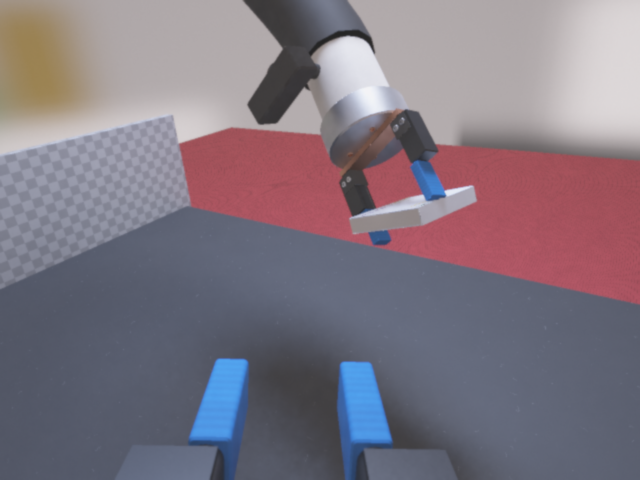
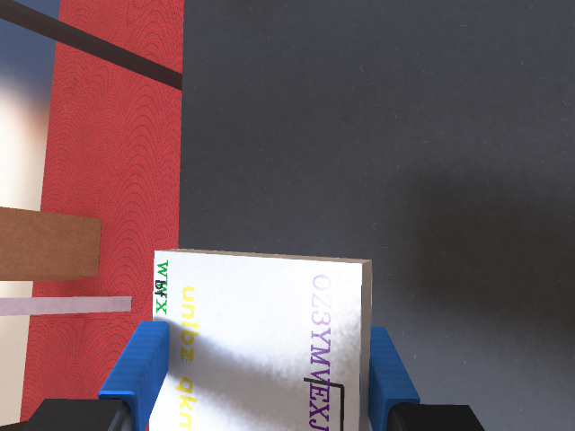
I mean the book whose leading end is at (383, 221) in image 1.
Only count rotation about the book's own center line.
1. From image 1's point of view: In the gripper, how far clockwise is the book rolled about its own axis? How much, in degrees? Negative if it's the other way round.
+26.3
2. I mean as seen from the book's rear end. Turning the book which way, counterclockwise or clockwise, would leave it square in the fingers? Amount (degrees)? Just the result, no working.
clockwise, 26.3°
